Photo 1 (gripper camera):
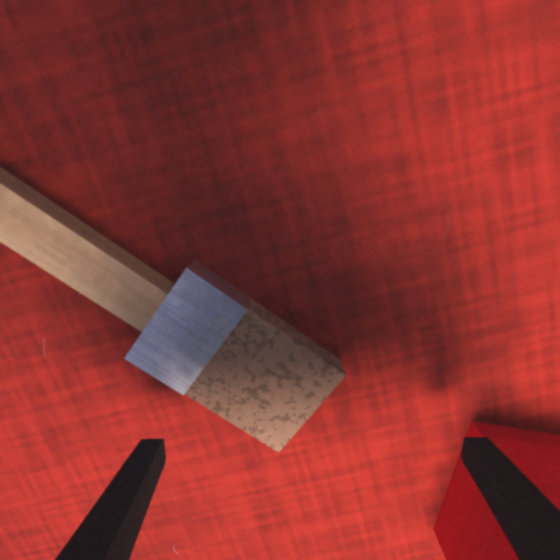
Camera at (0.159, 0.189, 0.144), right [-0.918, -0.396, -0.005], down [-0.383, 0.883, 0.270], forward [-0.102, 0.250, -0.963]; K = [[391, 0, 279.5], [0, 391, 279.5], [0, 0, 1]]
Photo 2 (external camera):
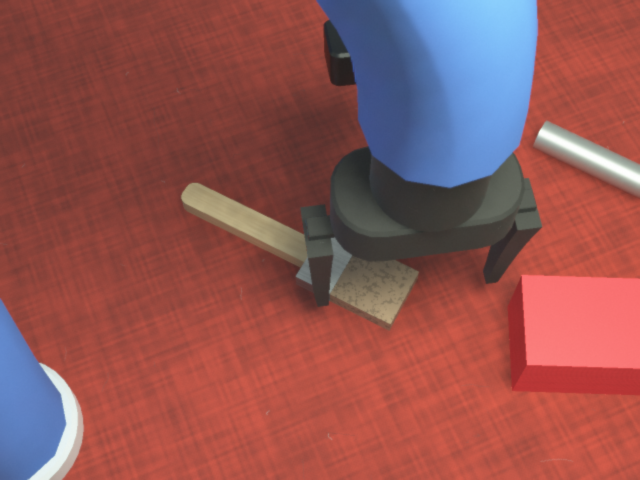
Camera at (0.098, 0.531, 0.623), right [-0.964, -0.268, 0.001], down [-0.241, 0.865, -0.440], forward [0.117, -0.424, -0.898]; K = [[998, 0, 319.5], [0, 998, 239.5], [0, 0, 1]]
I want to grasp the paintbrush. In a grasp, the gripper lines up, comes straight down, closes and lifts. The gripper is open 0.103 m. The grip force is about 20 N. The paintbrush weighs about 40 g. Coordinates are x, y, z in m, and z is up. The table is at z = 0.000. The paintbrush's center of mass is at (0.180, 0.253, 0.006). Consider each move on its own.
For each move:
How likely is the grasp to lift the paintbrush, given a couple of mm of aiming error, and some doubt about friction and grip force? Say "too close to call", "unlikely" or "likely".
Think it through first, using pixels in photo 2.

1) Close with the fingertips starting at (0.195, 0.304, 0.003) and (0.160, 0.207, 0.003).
Open fingertips: (270, 318) and (358, 207)
Their height above the table: 0.003 m
Way in: clear.
The fingers overlap it by 0.010 m from their tips.
Width at the pads: 0.043 m
Once gripped, the pads press on it head-on.
Weight: about 40 g
Center of mass: (312, 255), 0.003 m horizontally from the middle of where it's gripped
The pads can hold that.
Answer: likely

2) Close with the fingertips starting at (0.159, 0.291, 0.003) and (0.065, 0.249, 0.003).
Open fingertips: (327, 314) and (478, 293)
Their height above the table: 0.003 m
Way in: clear.
The fingers overlap it by 0.009 m from their tips.
They meet a corner or a slope.
That's too steep for friction to hold.
Answer: unlikely

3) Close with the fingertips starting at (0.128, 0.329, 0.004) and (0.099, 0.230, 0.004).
Open fingertips: (358, 379) and (434, 256)
Their height above the table: 0.004 m
Way in: clear.
The fingers overlap it by 0.008 m from their tips.
Width at the pads: 0.042 m
Once gripped, the pads press on it head-on.
Weight: about 40 g
Center of mass: (312, 255), 0.069 m horizontally from the middle of where it's gripped
The pads can hold that.
Answer: likely

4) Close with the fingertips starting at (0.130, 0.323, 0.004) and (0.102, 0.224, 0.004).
Open fingertips: (356, 369) and (433, 247)
Their height above the table: 0.004 m
Way in: clear.
The fingers overlap it by 0.008 m from their tips.
Width at the pads: 0.042 m
Once gripped, the pads press on it head-on.
Weight: about 40 g
Center of mass: (312, 255), 0.068 m horizontally from the middle of where it's gripped
The pads can hold that.
Answer: likely

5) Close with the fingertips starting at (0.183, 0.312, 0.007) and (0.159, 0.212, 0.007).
Open fingertips: (283, 332) and (357, 211)
Their height above the table: 0.007 m
Way in: clear.
The fingers overlap it by 0.006 m from their tips.
Width at the pads: 0.043 m
Once gripped, the pads press on it head-on.
Weight: about 40 g
Center of mass: (312, 255), 0.011 m horizontally from the middle of where it's gripped
The pads can hold that.
Answer: likely
